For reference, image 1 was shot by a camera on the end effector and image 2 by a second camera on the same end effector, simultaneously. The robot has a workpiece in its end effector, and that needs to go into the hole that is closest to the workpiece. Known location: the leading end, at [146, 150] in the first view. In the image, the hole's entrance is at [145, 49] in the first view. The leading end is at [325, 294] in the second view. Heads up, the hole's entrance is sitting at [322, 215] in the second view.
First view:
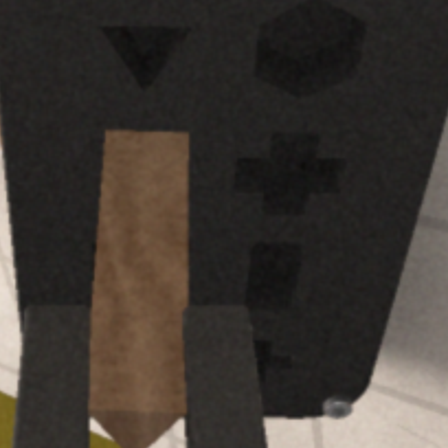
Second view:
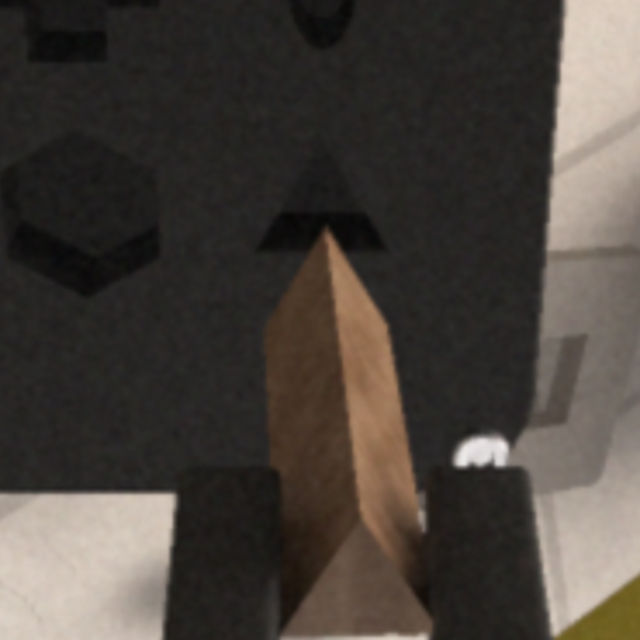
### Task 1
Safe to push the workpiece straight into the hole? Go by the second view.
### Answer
Not yet. Swing the workpiece's tail end 2° left, pivoting on its leading end. Move the workpiece 1.3 mm away from the camera. Then slide it straight in.
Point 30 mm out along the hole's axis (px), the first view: [148, 192]
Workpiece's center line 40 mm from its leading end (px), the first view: [136, 390]
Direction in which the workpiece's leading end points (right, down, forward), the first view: [0.05, -0.77, 0.64]
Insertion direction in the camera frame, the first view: [0.01, -0.77, 0.64]
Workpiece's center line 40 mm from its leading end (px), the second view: [355, 554]
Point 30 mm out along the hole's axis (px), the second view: [324, 360]
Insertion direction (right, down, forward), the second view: [-0.01, -0.54, 0.84]
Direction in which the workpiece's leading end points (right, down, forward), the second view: [-0.05, -0.55, 0.84]
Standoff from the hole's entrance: 20.3 mm
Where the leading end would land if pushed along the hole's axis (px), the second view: [323, 202]
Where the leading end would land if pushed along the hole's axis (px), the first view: [144, 57]
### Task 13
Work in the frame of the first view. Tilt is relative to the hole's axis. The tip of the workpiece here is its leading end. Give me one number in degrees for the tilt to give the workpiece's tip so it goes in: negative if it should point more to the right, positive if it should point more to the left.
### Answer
+2°
